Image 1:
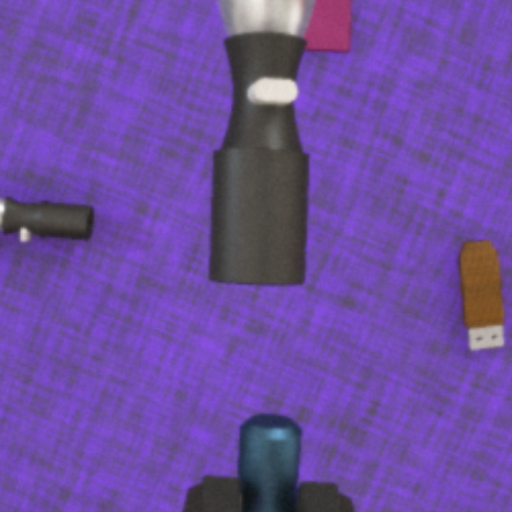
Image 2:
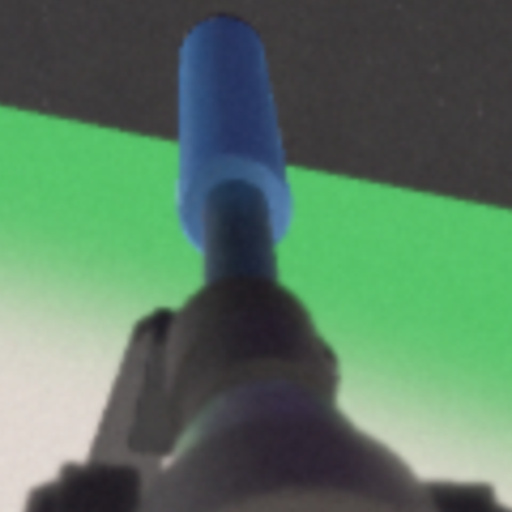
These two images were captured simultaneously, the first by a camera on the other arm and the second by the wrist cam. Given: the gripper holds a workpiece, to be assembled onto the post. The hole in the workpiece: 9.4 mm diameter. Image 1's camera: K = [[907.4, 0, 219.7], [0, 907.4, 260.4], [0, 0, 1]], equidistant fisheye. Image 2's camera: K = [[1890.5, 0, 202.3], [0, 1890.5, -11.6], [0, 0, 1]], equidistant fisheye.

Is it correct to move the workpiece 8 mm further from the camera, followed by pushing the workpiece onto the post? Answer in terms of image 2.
No. Swing the workpiece's back end 7 degrees further from the camera, pivoting on its leading end. Then make that move, and slide it straight on.
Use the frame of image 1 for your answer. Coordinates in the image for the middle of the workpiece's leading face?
[256, 281]
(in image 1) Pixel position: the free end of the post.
[271, 421]
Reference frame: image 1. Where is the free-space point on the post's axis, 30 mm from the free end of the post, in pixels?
[283, 210]
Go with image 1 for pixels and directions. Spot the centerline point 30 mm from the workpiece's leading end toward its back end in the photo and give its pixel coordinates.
[263, 76]
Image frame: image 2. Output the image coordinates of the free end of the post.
[247, 356]
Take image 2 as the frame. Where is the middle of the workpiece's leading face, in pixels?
[243, 347]
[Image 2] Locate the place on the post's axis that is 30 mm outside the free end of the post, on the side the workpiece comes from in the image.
[258, 477]
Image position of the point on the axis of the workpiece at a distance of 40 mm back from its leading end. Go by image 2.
[268, 479]
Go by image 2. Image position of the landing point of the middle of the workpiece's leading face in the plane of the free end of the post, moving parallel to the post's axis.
[237, 282]
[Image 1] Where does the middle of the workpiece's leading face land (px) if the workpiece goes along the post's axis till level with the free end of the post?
[250, 403]
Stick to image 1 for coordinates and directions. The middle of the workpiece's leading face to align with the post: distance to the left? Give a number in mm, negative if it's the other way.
-3
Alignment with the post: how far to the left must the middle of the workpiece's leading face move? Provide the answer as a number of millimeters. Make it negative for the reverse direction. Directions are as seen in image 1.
-3
